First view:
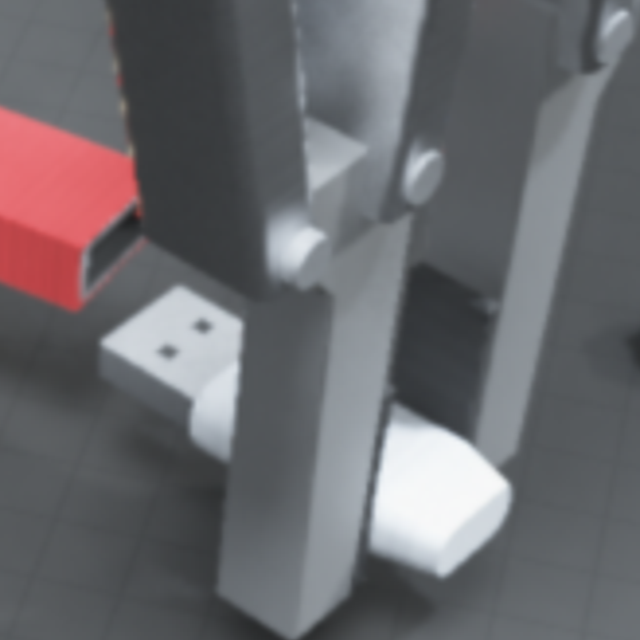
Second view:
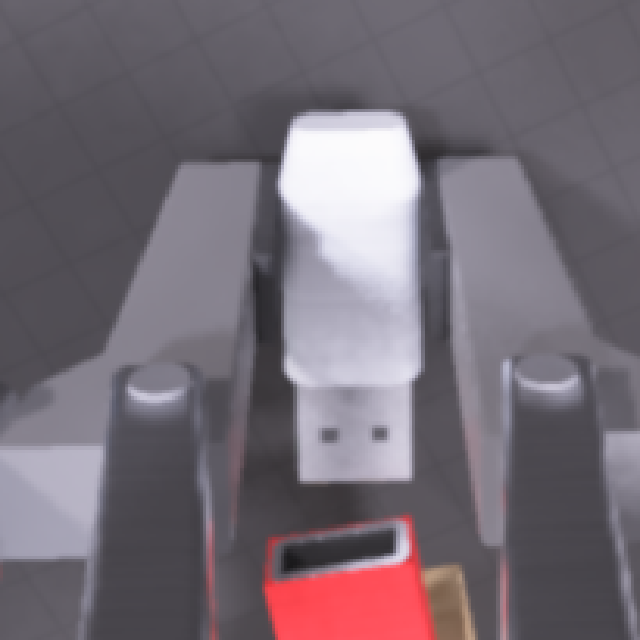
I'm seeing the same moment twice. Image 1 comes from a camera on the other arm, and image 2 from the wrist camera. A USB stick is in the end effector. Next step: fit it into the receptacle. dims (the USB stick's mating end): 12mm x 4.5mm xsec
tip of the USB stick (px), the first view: (137, 329)
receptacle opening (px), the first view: (118, 239)
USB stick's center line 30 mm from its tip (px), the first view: (388, 479)
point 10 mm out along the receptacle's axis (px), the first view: (208, 275)
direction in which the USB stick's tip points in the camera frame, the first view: [-0.74, -0.43, 0.51]
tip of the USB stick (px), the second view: (355, 470)
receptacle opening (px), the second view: (339, 550)
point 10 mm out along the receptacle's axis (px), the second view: (320, 469)
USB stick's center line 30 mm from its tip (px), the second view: (350, 210)
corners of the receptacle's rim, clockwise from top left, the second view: (282, 545), (397, 526), (398, 556), (279, 575)
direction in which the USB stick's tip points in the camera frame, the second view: [0.01, 0.96, 0.27]
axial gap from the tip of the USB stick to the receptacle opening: 4.1 mm
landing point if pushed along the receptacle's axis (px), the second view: (362, 502)
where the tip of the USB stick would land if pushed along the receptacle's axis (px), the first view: (100, 314)
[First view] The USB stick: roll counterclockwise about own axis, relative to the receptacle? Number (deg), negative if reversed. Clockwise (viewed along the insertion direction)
1
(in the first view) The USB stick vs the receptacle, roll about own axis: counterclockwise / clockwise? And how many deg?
counterclockwise, 1 degree
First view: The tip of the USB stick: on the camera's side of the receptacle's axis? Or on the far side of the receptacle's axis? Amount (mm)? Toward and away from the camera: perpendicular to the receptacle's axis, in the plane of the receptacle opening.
far side, 3.0 mm
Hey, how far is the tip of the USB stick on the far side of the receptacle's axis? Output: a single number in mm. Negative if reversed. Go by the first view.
3.0
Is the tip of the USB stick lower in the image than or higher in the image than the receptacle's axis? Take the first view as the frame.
lower
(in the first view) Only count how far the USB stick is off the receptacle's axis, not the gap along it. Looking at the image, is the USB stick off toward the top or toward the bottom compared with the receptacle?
It's off toward the bottom of the image.
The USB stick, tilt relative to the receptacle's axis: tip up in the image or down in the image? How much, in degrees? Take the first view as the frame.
up, 8 degrees
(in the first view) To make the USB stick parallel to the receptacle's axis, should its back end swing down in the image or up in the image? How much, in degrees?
up, 8 degrees
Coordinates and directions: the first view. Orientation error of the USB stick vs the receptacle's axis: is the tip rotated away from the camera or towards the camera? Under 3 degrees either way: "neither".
away
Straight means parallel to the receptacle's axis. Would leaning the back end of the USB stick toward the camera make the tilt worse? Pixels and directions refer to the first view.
Yes
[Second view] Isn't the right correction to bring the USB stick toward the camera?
Yes
